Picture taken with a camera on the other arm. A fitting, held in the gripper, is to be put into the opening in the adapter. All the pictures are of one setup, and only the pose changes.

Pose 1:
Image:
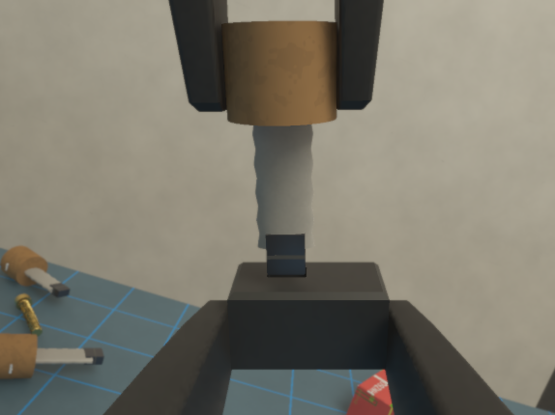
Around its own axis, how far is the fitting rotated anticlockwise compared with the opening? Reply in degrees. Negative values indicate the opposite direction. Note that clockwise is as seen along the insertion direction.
0.0
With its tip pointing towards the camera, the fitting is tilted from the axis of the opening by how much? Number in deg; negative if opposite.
0.0
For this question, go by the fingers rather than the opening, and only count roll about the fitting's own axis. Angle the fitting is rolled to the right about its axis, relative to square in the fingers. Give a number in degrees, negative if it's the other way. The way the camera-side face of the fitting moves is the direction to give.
0.0
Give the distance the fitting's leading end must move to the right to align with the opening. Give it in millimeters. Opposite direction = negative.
0
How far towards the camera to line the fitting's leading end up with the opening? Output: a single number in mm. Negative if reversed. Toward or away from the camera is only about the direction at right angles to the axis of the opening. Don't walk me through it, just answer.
-4
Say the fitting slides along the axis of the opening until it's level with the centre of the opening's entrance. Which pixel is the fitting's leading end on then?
(286, 281)
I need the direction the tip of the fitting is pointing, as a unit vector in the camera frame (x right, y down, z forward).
[0.01, 0.94, 0.33]

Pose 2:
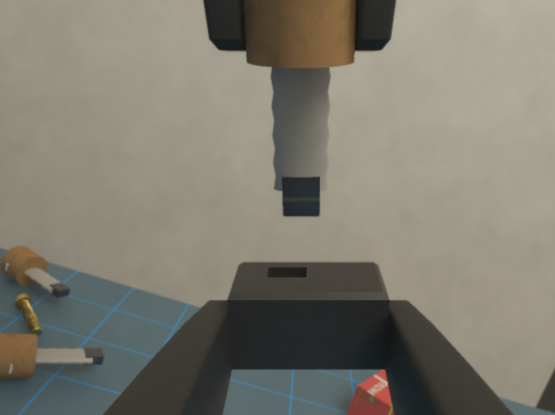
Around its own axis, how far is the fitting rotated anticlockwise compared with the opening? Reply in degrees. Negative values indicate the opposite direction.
0.0
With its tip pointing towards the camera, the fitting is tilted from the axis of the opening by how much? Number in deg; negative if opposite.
-5.4
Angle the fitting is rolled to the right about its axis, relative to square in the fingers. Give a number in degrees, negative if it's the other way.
0.0
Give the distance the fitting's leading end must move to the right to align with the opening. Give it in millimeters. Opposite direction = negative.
-3
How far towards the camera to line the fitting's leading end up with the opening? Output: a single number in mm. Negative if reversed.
3
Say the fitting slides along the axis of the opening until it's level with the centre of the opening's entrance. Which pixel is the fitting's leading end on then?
(301, 267)
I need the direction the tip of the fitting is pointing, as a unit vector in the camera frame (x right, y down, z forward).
[0.00, 0.91, 0.41]

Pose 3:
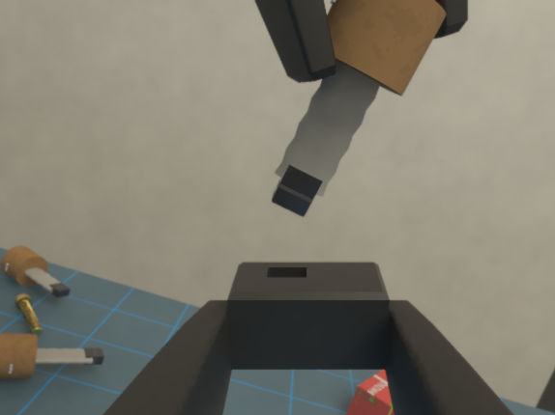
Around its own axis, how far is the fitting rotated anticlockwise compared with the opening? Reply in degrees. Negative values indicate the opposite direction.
1.6
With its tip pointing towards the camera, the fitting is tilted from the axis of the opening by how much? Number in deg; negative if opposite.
1.4
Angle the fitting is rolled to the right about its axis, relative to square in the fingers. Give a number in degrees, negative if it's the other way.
-26.7
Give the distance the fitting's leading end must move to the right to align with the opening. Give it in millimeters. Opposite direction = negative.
0
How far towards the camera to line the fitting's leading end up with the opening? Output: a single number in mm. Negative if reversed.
3
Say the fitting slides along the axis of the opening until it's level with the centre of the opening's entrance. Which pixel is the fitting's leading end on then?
(288, 266)
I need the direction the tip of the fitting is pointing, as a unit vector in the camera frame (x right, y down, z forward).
[-0.46, 0.85, 0.25]

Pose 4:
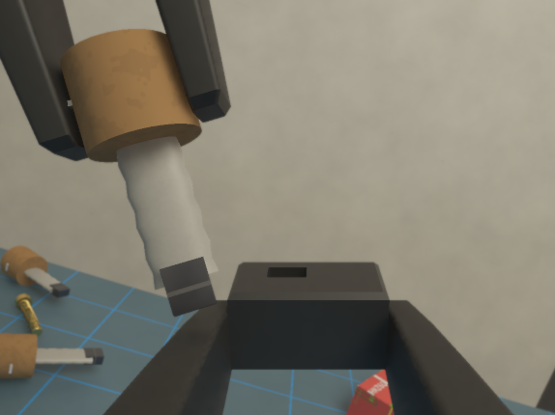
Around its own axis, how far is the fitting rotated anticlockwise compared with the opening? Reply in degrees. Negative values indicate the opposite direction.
15.0
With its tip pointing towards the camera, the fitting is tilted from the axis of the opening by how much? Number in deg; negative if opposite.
22.3
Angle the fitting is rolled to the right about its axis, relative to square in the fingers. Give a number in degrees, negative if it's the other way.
12.5
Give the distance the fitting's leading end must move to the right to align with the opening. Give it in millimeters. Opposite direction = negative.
17
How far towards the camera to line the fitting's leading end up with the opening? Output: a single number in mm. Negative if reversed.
-17
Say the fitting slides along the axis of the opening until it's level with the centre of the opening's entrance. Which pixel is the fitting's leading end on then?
(196, 318)
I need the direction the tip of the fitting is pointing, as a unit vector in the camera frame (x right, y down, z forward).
[0.29, 0.96, -0.02]

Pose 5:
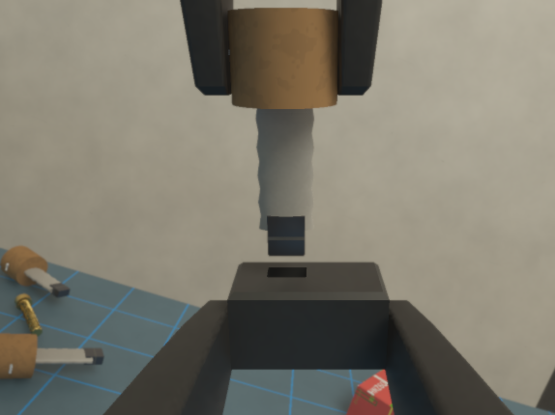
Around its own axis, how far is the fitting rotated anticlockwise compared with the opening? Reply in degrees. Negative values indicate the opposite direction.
0.0
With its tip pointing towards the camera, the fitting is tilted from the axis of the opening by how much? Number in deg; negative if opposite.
0.0
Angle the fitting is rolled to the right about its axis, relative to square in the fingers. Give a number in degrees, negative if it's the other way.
0.0
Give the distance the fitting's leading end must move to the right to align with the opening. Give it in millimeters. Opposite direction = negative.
0
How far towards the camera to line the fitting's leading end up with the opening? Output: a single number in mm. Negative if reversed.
0
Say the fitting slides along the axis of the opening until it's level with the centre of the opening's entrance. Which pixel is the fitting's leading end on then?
(287, 272)
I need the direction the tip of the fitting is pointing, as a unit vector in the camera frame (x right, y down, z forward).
[0.00, 0.94, 0.33]

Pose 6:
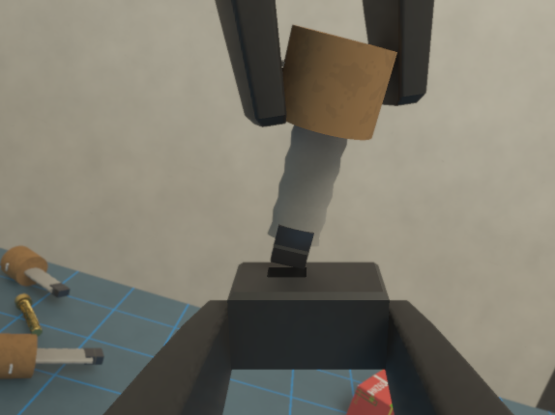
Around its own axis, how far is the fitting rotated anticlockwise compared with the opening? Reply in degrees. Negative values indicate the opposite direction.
-0.4
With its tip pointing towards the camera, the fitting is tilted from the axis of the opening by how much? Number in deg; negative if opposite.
-3.1
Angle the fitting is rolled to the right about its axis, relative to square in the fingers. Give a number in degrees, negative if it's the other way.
-18.8
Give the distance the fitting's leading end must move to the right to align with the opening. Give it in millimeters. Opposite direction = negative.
0
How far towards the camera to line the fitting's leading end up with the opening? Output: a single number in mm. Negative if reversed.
2
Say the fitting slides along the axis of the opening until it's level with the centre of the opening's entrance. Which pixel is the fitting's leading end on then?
(287, 267)
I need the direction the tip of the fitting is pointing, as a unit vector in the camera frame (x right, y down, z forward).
[-0.24, 0.90, 0.36]

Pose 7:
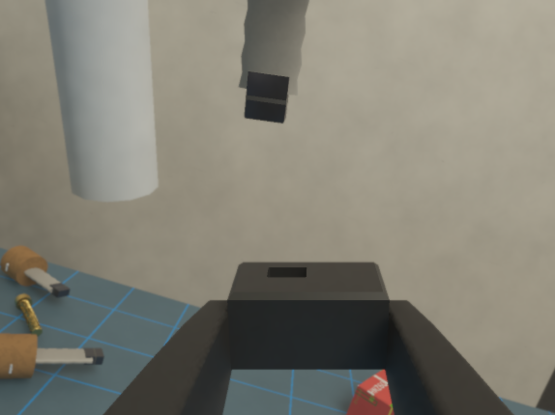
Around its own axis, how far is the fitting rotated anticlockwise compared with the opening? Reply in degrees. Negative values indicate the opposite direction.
-1.6
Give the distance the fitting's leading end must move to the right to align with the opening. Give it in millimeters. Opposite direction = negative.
4
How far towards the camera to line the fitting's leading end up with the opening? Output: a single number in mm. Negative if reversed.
0
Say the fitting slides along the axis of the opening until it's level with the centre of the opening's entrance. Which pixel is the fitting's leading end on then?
(269, 272)
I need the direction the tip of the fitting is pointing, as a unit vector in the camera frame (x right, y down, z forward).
[-0.13, 0.94, 0.32]

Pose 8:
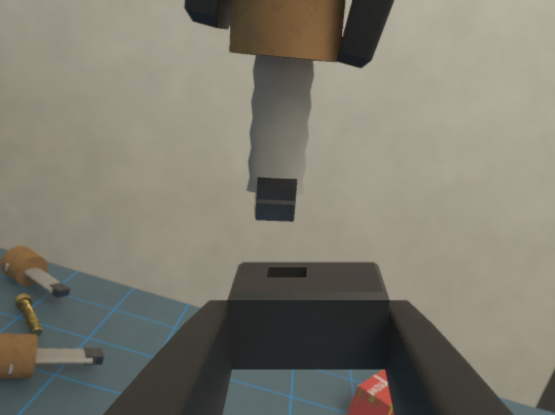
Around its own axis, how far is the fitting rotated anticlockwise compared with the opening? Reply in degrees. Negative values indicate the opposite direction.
8.6
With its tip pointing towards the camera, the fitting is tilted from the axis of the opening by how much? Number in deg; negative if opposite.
1.5
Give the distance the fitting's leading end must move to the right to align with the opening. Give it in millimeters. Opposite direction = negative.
2
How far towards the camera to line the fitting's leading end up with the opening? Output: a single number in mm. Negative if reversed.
-3
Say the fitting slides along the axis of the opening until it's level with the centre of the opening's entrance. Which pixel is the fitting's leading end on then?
(275, 278)
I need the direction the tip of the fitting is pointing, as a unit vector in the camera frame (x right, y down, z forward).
[-0.09, 0.95, 0.30]
